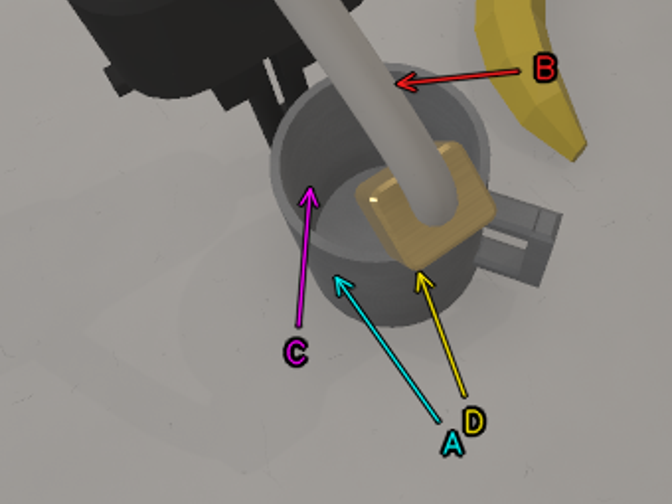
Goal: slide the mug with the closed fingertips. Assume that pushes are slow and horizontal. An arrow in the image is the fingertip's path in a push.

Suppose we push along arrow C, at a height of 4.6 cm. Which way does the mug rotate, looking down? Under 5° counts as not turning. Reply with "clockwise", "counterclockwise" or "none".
clockwise
